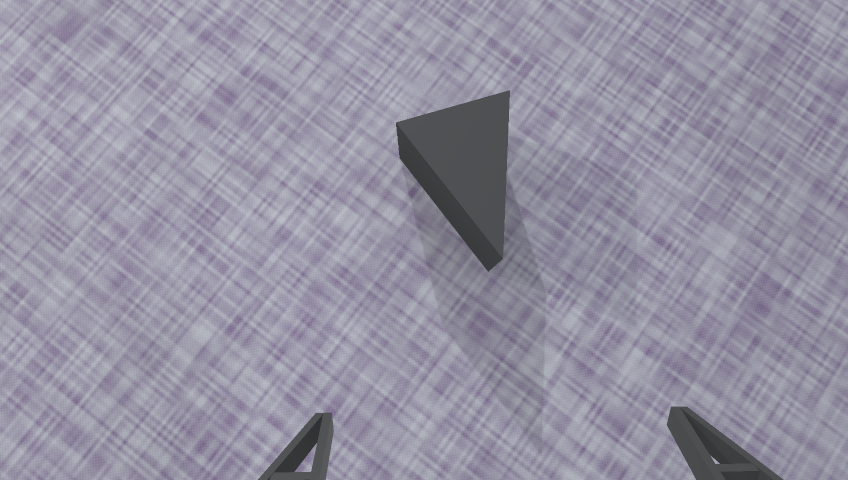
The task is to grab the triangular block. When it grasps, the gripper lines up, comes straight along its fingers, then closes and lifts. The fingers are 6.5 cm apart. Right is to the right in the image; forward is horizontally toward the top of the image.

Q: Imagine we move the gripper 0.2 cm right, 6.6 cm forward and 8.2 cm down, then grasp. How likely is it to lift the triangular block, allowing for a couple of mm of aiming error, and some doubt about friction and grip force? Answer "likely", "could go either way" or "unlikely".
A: could go either way

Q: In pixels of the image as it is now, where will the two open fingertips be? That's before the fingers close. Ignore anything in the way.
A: (377, 193) and (559, 191)
